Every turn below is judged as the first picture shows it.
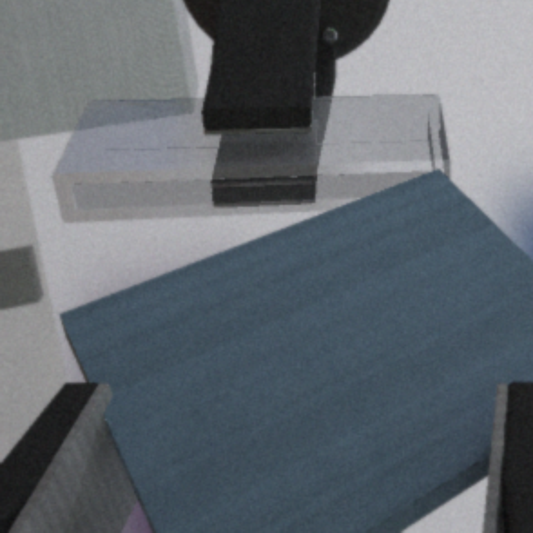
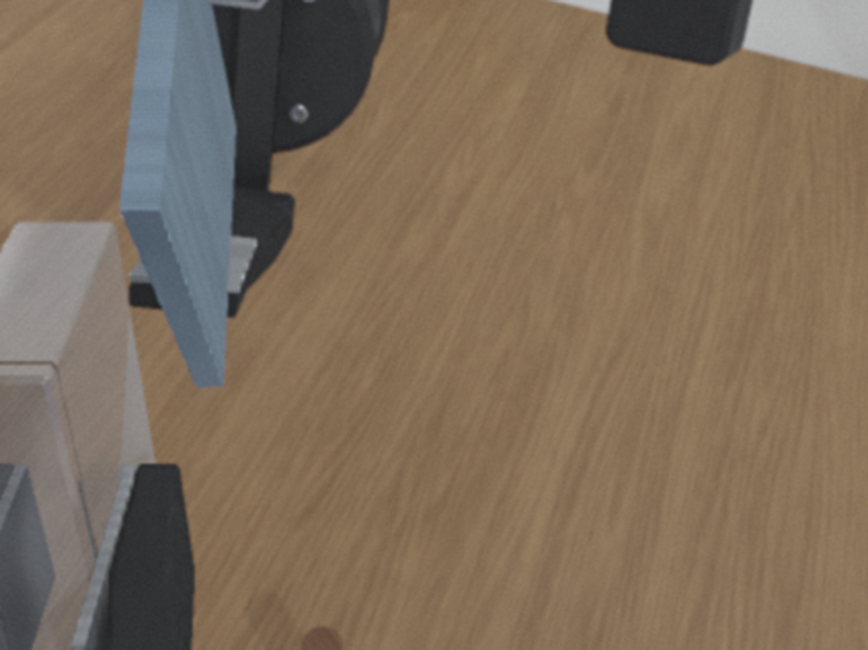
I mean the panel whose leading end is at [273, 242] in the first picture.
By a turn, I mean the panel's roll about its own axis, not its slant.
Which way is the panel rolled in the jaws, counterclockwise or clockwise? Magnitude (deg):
clockwise, 9°

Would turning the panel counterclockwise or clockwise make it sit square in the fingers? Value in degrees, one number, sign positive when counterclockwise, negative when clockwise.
9

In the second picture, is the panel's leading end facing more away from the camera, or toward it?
toward
